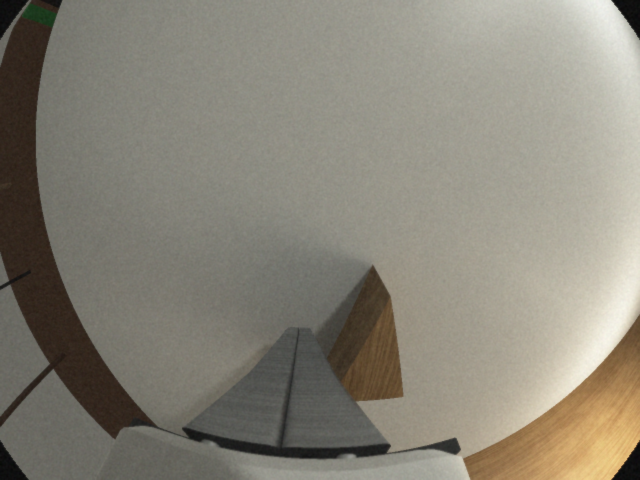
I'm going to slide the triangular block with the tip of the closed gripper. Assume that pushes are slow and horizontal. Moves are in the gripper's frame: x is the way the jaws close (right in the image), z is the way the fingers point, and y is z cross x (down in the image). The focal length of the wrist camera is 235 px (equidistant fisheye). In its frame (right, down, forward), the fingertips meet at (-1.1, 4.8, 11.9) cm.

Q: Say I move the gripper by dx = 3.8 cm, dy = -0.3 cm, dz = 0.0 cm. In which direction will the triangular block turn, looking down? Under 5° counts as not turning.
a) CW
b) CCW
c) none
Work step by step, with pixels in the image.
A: The push goes from (299, 330) to (369, 325).
In the image, it goes mostly right.
The center of mass is at (368, 352). Projected to the push's height, it's at (366, 347).
The push's line passes above the center of mass.
Pushing right, above the center of mass, turns it clockwise.
Answer: a
